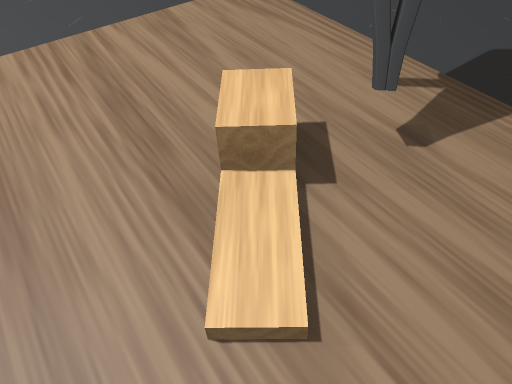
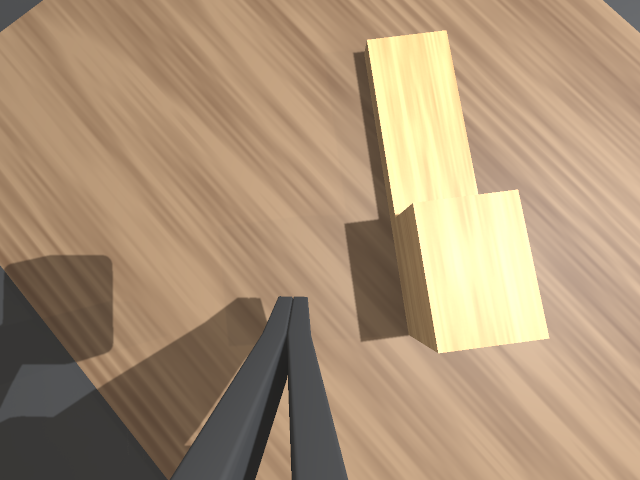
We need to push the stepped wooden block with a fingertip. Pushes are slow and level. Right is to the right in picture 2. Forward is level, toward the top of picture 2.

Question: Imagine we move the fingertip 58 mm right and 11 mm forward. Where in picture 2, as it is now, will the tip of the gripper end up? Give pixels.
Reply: (448, 288)

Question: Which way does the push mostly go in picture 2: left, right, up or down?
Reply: right

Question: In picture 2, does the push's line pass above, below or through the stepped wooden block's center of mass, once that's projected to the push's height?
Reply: Below it

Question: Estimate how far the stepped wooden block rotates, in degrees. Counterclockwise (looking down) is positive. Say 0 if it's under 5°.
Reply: 10
